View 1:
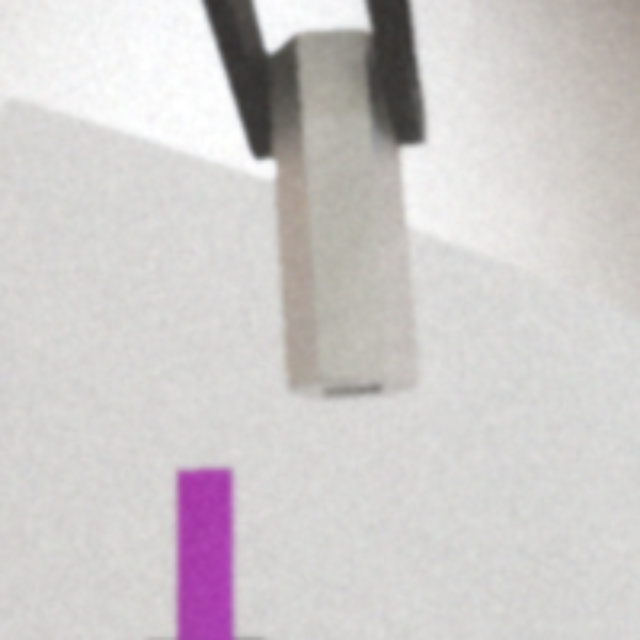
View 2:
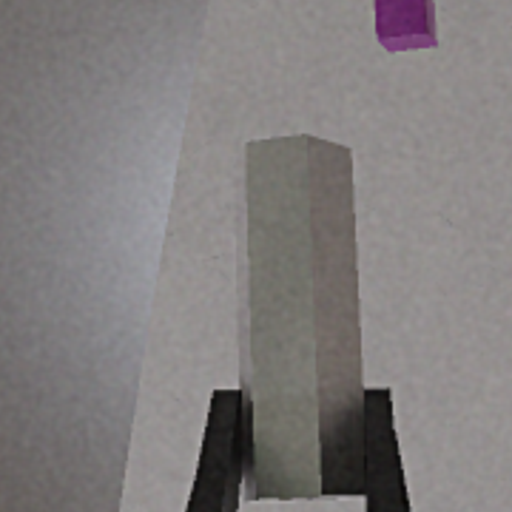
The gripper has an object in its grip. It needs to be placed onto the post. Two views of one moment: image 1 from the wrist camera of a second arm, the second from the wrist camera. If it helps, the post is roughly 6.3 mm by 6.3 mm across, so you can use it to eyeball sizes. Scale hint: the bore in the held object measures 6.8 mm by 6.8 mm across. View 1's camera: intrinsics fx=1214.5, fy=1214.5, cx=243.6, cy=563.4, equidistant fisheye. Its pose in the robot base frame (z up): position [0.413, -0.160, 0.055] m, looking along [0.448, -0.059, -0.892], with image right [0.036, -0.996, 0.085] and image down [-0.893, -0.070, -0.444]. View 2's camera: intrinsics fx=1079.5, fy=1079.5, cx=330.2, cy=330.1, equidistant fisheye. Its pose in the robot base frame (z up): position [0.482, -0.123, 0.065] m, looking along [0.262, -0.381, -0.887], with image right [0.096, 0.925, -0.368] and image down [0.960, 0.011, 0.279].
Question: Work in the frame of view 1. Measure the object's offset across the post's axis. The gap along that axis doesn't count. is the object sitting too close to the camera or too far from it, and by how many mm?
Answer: too far from the camera, 5.2 mm
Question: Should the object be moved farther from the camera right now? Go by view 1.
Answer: No
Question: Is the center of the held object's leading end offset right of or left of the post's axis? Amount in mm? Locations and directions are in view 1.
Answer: right, 17.1 mm
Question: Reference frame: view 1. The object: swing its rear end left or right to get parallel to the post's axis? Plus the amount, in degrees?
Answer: right, 2°
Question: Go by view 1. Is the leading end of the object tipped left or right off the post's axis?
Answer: right
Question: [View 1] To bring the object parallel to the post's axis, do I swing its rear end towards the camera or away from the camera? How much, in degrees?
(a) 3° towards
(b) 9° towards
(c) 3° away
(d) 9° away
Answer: d
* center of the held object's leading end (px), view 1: (353, 390)
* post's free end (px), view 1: (205, 475)
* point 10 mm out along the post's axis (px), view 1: (205, 390)
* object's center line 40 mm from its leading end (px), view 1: (331, 79)
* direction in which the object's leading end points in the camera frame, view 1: [0.05, 1.00, -0.02]
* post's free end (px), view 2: (407, 43)
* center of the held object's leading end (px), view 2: (291, 154)
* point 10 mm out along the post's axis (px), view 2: (412, 122)
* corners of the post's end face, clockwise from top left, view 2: (375, 39), (427, 33), (438, 46), (389, 52)
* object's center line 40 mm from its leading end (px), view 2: (303, 467)
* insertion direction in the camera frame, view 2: [-0.05, -1.00, 0.02]
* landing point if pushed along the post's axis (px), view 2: (287, 69)
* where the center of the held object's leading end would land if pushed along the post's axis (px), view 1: (356, 483)
